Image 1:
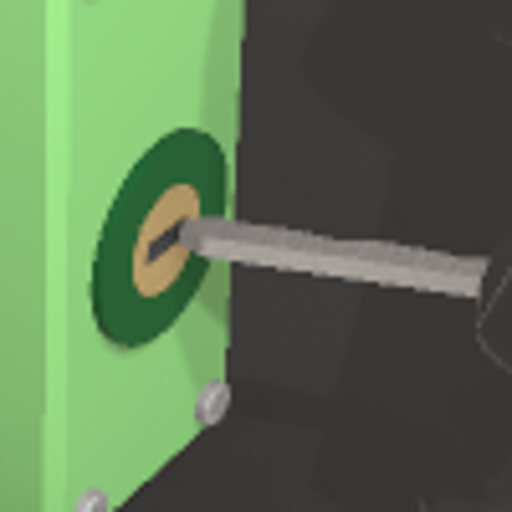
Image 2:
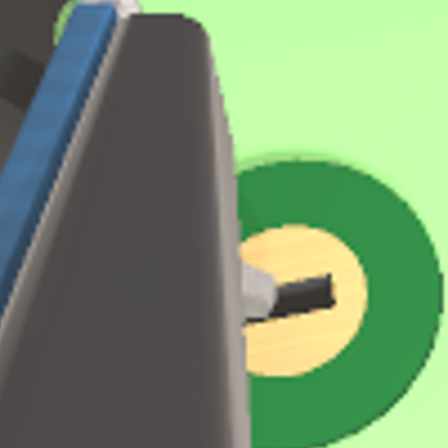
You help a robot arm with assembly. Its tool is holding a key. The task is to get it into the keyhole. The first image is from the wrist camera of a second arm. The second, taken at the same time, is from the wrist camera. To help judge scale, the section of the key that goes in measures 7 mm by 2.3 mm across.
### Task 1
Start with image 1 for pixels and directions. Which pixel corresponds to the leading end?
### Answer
[182, 231]
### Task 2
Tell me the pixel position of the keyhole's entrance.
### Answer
[166, 240]
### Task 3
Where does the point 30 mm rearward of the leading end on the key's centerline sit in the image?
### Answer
[450, 271]
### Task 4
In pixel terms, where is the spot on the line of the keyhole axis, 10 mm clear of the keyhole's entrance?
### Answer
[243, 270]
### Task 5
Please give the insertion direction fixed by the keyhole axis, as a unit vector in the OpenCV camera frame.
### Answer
[-0.85, -0.33, 0.42]
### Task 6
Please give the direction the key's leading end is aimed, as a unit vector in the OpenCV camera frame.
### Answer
[-0.97, -0.14, 0.17]
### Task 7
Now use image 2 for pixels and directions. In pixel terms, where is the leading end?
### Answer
[257, 304]
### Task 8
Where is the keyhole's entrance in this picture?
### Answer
[286, 300]
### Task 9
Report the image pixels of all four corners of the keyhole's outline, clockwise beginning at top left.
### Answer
[236, 293], [331, 273], [336, 307], [240, 327]
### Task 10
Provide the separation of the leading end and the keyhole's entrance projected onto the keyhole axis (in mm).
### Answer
0.6 mm
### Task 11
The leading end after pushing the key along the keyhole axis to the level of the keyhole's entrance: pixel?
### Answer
[258, 307]
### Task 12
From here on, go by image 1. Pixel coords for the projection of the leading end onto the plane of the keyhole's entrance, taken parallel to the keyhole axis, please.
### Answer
[178, 230]
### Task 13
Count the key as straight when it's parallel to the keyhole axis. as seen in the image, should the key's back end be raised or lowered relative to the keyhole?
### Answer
it should be lowered.
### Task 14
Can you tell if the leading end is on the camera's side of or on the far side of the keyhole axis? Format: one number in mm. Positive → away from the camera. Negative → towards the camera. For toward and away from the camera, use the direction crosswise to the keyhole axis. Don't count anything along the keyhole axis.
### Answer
1.7
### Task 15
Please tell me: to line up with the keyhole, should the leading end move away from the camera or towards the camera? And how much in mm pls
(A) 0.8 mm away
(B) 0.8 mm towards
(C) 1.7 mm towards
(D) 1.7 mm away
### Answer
C
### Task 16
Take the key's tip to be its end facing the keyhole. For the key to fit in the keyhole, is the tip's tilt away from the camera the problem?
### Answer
No
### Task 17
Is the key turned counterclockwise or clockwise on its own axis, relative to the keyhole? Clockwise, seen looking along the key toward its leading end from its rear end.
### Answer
Clockwise
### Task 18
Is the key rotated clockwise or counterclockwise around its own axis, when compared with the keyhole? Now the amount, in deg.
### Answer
Clockwise, 13°
